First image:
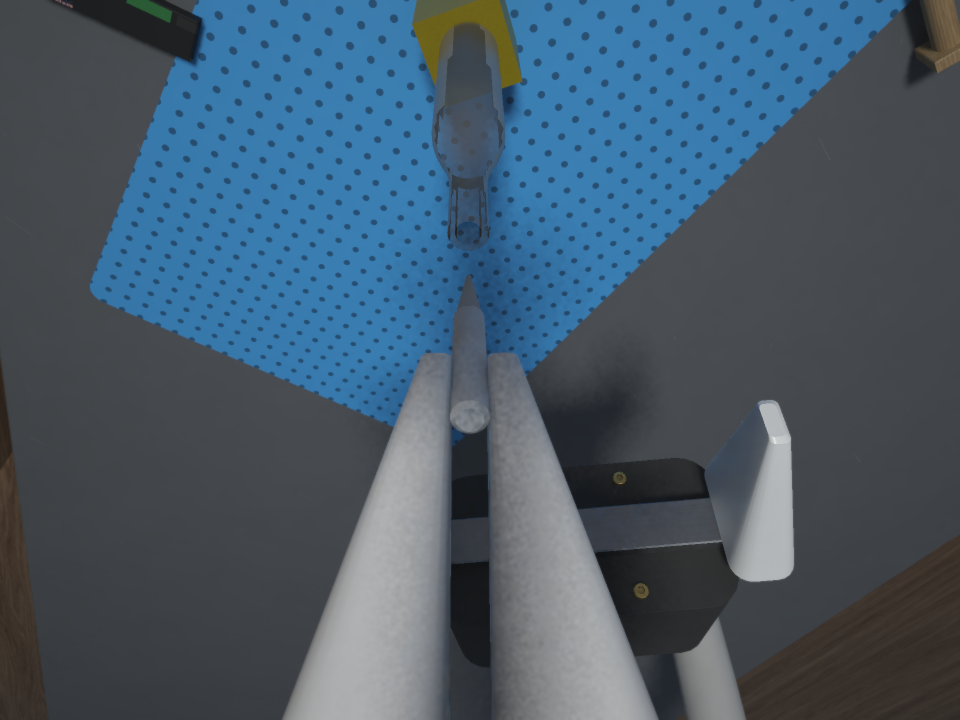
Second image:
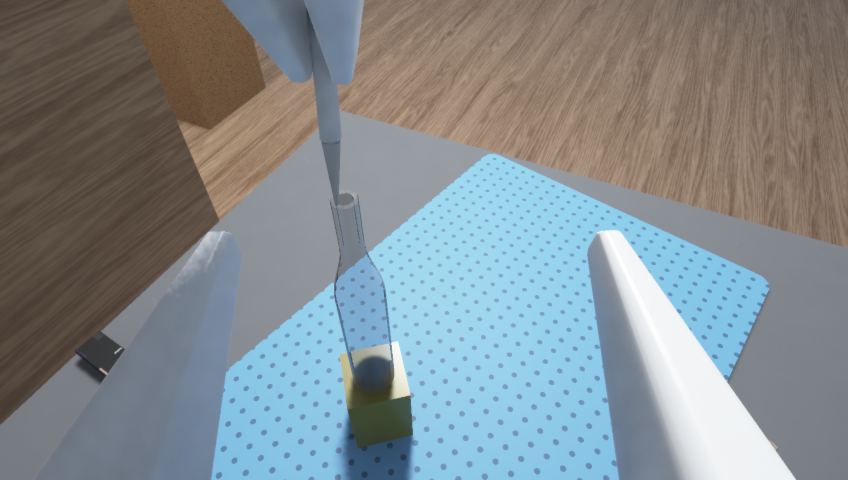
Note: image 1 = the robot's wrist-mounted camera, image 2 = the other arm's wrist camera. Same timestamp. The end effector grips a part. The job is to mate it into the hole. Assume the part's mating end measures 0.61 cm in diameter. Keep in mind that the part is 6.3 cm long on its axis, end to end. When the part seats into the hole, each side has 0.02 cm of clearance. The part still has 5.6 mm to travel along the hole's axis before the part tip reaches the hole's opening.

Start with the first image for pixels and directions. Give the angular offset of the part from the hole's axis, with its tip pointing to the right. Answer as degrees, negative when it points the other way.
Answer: 0

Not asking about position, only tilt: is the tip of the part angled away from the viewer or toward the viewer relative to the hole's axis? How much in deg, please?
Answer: 13° away

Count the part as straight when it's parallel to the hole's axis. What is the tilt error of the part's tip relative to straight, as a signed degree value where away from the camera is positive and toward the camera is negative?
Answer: +13°

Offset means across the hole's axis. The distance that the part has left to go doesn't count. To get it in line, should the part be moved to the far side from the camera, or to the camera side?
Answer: To the camera side, 9.1 mm.

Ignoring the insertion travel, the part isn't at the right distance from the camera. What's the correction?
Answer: Bring it closer to the camera.
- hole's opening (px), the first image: [468, 233]
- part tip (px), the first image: [468, 277]
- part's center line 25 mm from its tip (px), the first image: [469, 321]
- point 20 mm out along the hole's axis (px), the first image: [468, 281]
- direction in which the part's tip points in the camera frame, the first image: [-0.02, -0.49, 0.87]
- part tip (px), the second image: [336, 204]
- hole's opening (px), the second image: [344, 199]
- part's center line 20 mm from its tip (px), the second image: [331, 149]
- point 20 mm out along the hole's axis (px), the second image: [336, 154]
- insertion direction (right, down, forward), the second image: [0.01, 0.69, 0.72]
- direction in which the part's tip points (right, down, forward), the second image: [-0.01, 0.84, 0.55]
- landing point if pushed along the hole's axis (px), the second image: [339, 216]
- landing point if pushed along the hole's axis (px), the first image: [468, 263]

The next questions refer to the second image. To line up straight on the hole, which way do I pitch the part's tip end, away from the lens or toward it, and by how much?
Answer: Away from the lens, 13°

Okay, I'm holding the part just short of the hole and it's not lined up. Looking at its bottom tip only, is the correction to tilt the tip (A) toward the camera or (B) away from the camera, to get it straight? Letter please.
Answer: B
